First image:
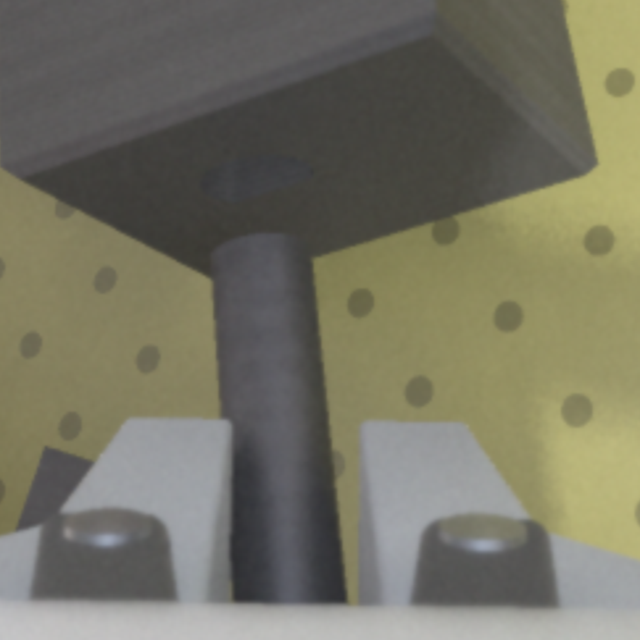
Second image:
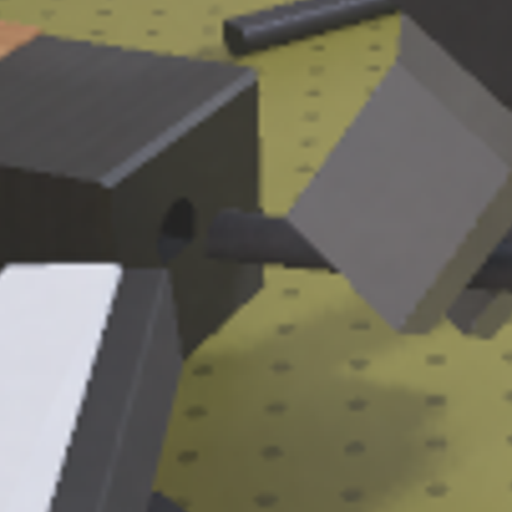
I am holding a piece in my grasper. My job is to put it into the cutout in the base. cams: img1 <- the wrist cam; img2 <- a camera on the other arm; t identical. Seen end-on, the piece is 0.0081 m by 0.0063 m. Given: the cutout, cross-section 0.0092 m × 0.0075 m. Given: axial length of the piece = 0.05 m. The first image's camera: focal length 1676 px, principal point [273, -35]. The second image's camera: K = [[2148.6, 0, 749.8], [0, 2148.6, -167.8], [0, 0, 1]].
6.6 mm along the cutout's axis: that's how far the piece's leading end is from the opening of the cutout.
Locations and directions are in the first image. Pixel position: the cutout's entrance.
[256, 179]

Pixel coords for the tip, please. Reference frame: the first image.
[261, 256]

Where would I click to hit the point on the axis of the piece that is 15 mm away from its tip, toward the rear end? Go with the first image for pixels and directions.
[276, 441]

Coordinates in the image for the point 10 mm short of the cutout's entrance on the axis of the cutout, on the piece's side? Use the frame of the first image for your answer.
[269, 296]

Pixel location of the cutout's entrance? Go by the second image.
[177, 233]

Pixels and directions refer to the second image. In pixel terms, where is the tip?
[221, 241]

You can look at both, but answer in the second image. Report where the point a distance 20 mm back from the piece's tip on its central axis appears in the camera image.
[363, 257]

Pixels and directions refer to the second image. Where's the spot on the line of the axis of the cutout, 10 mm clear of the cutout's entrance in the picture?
[246, 246]

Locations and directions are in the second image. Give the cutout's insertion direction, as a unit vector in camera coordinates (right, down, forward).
[-0.96, -0.11, 0.27]

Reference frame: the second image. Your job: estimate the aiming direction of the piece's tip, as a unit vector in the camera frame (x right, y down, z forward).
[-0.96, -0.05, 0.28]

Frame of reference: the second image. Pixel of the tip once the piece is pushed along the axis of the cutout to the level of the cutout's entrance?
[176, 233]

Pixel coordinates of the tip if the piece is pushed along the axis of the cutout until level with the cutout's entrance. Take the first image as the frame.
[252, 180]

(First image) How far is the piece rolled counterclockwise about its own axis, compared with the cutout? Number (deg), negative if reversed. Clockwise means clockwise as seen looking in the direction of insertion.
-29

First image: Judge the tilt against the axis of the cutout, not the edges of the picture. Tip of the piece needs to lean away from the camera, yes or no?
No

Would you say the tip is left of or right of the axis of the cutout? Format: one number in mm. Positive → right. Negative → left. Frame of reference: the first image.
-0.3

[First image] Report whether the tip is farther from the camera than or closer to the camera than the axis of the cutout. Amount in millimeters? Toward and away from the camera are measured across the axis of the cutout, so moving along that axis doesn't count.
0.0 mm

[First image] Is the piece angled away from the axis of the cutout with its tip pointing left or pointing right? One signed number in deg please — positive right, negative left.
1

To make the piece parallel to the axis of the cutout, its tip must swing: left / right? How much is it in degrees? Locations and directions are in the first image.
1 degree left

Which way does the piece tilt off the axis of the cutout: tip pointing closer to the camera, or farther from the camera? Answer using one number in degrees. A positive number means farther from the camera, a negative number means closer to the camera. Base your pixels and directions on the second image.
1
